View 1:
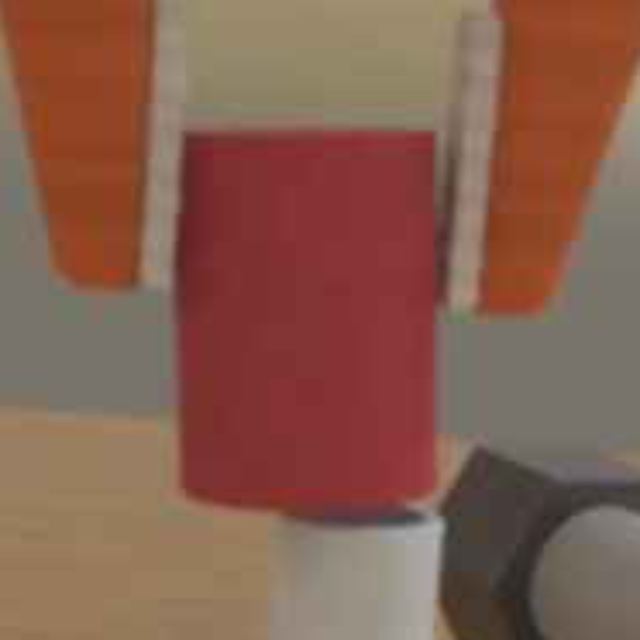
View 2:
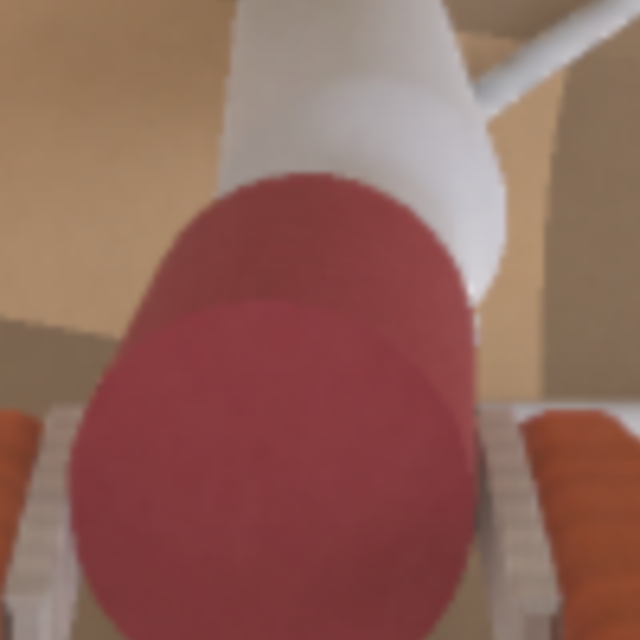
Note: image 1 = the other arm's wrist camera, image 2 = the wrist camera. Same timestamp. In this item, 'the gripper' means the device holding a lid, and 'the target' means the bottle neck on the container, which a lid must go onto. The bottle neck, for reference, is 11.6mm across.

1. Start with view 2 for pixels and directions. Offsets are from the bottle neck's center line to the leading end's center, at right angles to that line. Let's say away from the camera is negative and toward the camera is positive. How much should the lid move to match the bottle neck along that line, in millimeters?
-1 mm
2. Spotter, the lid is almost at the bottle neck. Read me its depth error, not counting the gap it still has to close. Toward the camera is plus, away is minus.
+1 mm
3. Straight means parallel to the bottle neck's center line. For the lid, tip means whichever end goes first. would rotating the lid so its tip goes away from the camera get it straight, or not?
no
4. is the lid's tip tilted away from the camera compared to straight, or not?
yes
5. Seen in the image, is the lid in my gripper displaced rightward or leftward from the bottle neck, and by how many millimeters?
Leftward, 4 mm
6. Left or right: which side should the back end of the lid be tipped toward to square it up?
Right
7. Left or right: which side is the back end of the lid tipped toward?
Left
